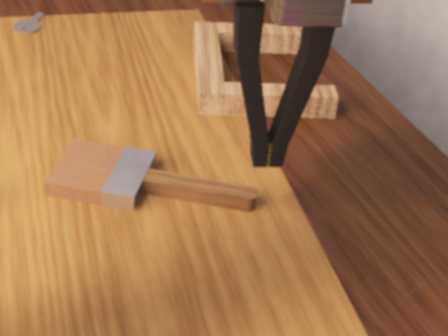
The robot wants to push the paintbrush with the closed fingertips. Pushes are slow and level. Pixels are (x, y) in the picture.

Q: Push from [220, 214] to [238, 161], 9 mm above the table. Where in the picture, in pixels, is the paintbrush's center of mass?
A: [132, 178]

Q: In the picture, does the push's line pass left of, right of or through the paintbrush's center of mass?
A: Right of it

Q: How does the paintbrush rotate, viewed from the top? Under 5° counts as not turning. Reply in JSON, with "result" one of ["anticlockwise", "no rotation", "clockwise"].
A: {"result": "anticlockwise"}
